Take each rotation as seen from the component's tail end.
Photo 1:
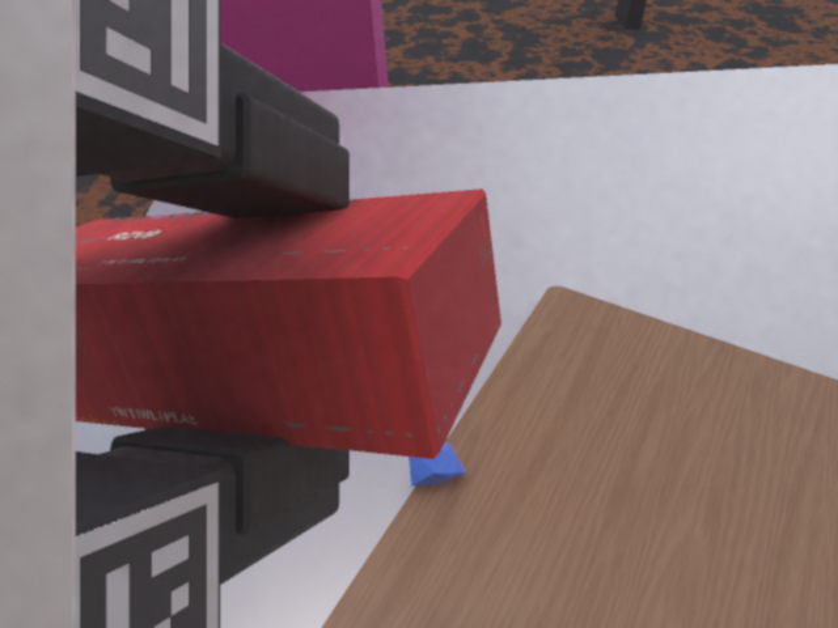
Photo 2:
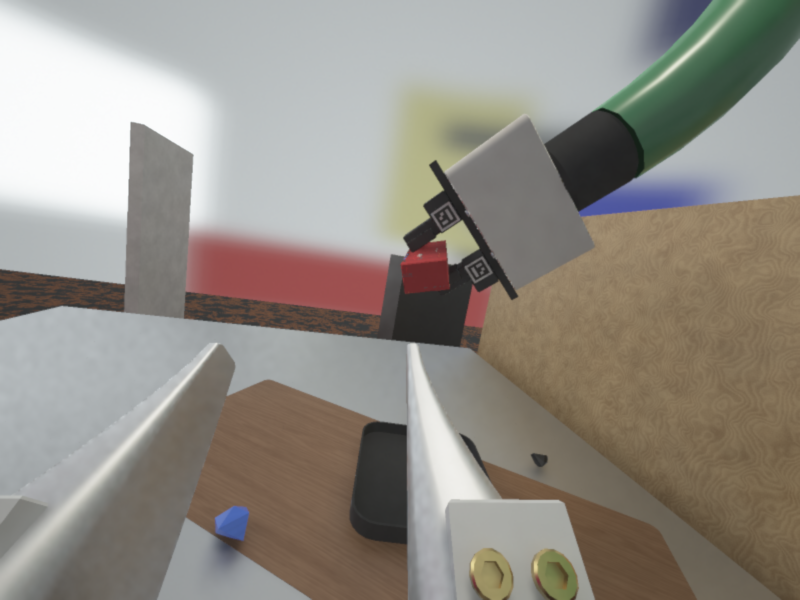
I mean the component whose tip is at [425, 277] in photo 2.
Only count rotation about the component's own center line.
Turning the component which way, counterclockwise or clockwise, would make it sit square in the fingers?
clockwise
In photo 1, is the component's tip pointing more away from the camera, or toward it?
away
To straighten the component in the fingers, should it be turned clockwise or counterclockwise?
clockwise
